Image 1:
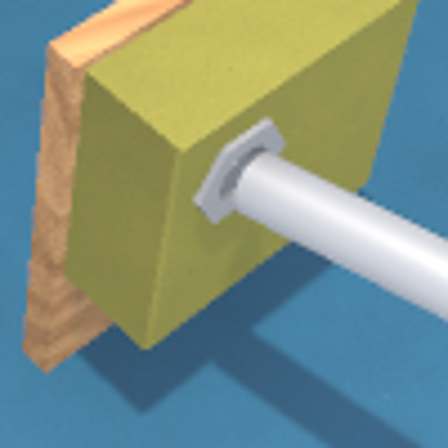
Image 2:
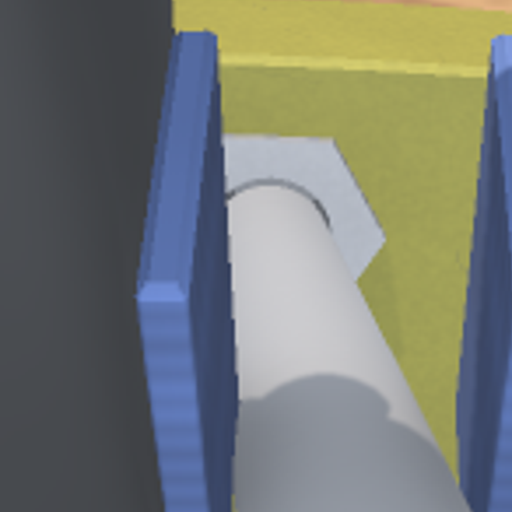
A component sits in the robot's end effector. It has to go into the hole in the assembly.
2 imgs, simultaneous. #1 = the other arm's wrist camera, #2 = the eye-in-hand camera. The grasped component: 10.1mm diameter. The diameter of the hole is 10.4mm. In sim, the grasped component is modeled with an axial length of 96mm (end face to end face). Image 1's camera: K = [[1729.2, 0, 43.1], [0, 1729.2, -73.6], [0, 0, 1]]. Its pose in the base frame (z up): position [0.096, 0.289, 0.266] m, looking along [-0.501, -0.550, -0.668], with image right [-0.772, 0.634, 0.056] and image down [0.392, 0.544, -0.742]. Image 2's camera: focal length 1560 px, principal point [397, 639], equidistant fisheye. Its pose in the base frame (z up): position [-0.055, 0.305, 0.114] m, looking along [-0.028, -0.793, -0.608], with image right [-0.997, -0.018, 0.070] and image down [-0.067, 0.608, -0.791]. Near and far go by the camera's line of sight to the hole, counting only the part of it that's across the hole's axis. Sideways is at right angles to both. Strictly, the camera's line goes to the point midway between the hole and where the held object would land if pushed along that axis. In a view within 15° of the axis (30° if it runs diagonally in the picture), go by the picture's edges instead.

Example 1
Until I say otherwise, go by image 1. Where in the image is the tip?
[255, 183]
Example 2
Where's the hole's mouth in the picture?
[243, 173]
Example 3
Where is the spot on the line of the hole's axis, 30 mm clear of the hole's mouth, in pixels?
[394, 298]
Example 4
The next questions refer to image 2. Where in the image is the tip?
[268, 245]
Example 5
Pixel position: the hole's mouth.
[269, 234]
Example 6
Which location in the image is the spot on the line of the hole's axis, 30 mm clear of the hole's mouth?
[249, 406]
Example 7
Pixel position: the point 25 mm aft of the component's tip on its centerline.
[289, 317]
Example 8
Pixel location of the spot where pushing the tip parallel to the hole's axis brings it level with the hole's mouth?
[269, 234]
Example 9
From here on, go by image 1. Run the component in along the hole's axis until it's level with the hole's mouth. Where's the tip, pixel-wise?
[243, 173]
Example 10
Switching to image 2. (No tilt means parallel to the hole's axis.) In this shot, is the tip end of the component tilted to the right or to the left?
It's tilted to the left.
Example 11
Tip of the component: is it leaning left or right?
Left.
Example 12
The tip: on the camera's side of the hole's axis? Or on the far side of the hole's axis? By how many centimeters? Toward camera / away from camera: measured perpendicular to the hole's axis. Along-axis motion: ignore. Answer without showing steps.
0.01 cm to the camera's side
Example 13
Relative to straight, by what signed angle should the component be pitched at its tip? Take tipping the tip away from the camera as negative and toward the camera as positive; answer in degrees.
+12°
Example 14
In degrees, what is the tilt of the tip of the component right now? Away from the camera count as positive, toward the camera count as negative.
+12°
